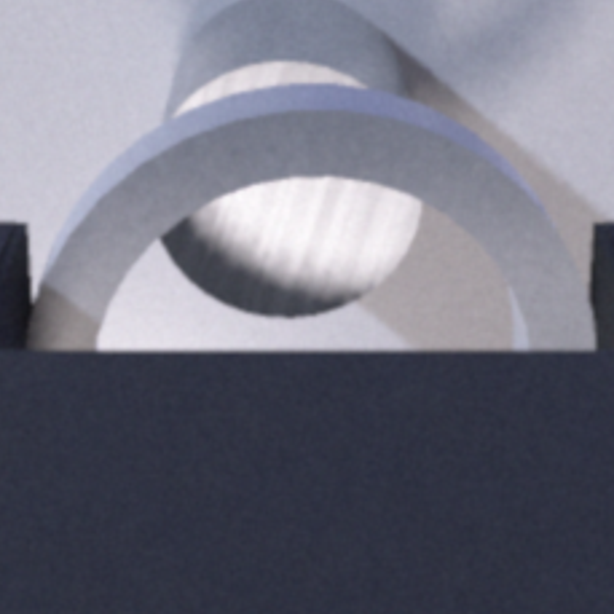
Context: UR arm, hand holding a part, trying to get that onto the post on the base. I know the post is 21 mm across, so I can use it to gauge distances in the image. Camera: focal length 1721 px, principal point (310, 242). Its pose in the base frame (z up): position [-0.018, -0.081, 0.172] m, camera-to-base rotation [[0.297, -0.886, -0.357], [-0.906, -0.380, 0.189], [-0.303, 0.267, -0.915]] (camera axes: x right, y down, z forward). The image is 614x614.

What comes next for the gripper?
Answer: Tilt the part's tail end 4° left, pivoting on its leading end. Shift the part 6.0 mm to the near side. Then guide it straight on.

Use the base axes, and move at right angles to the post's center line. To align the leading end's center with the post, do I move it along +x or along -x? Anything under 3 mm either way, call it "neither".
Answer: +x

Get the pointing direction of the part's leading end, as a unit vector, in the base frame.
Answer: [-0.04, 0.37, -0.93]

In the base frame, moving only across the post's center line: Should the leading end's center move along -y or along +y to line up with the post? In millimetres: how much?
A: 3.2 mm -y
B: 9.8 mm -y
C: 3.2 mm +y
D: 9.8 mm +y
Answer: C

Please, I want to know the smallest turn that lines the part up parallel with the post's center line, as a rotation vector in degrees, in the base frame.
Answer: [-3, -2, -1]

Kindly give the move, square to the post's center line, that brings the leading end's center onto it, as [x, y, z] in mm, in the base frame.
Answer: [5.3, 3.2, 1.1]
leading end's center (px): (307, 345)
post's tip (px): (285, 193)
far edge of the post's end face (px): (283, 318)
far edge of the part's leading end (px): (302, 581)
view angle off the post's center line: 20°
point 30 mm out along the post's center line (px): (278, 366)
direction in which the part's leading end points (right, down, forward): [-0.06, -0.35, 0.93]
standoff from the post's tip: 14.2 mm
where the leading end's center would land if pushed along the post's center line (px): (307, 266)
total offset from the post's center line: 6.3 mm
